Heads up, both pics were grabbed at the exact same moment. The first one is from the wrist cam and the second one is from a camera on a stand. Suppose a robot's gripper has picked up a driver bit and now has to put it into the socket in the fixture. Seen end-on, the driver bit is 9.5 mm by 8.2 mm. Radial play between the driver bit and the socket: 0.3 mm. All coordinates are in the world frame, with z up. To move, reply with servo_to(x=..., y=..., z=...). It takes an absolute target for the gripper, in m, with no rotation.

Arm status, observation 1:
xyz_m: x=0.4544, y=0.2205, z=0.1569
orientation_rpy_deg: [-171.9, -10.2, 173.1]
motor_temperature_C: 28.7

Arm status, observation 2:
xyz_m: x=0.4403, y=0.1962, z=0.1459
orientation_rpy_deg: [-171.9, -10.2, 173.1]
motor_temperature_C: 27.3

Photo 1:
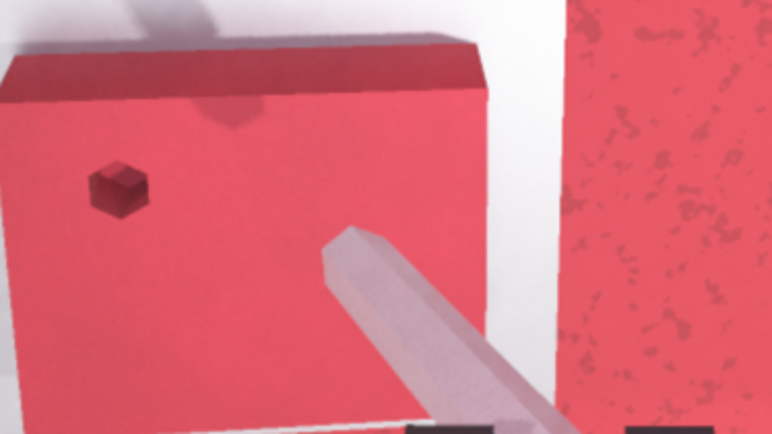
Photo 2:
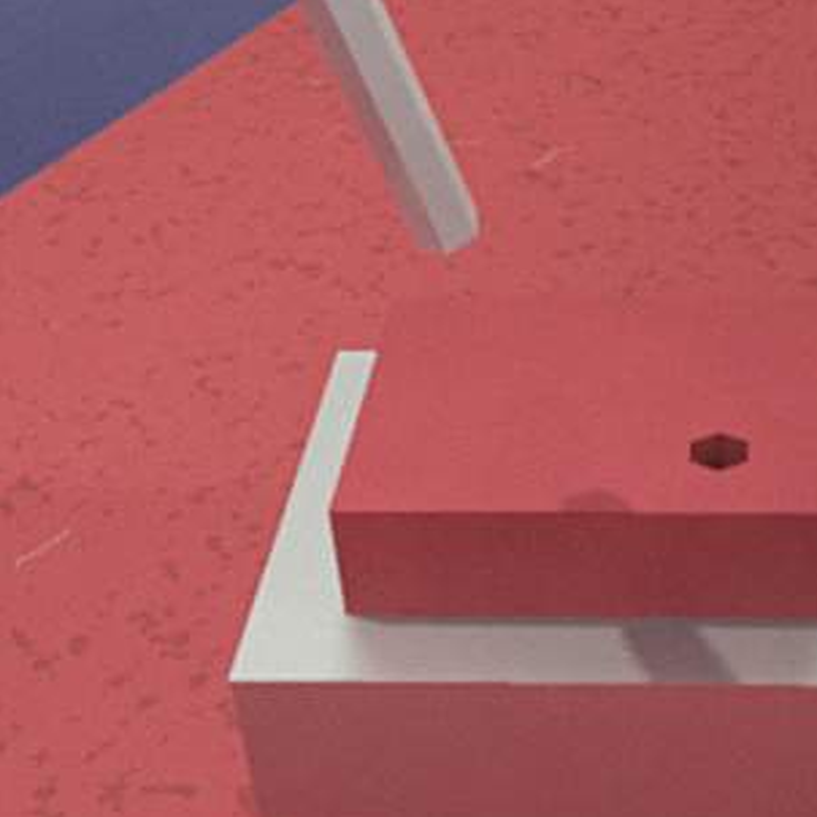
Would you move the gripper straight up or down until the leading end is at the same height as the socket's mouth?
servo_to(x=0.4403, y=0.1962, z=0.1028)

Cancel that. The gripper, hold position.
servo_to(x=0.4403, y=0.1962, z=0.1459)
